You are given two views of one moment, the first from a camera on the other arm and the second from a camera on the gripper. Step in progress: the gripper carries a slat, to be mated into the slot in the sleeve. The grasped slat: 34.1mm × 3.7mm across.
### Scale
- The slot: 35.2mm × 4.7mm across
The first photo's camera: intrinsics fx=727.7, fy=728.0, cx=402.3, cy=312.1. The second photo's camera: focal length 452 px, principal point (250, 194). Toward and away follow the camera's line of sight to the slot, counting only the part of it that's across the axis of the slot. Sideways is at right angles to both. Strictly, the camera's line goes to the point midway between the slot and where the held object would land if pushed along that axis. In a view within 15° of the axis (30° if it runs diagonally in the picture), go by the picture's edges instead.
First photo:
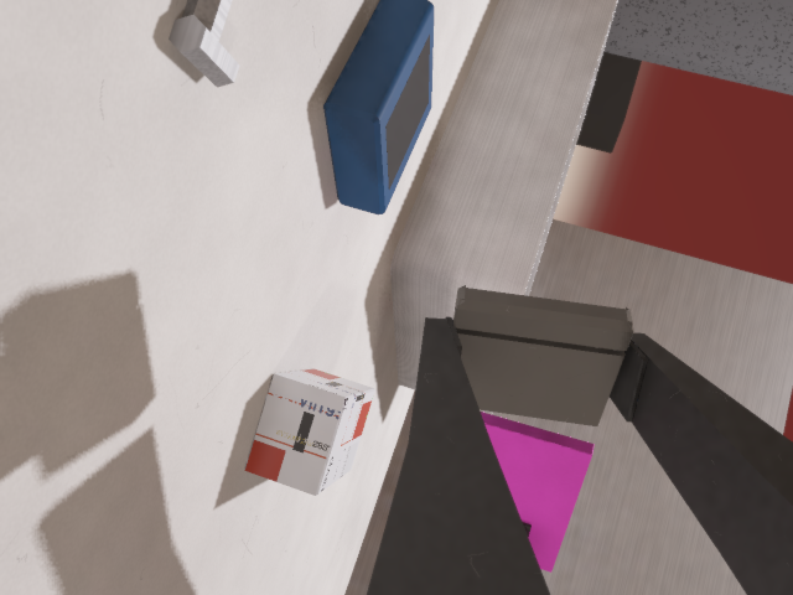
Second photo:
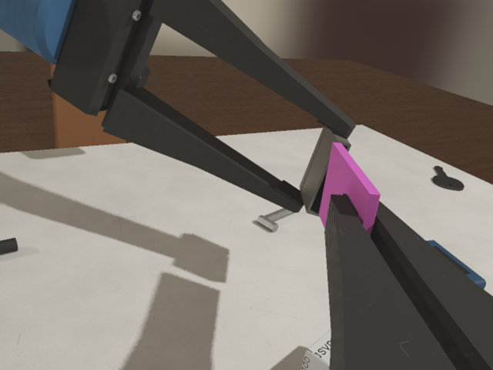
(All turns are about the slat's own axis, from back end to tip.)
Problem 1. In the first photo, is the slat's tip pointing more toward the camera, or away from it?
toward

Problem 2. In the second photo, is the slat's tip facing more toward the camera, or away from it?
away

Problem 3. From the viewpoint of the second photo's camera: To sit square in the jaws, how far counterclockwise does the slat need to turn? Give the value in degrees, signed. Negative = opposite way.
1

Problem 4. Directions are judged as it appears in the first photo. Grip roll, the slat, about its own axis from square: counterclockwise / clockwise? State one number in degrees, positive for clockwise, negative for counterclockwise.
-1
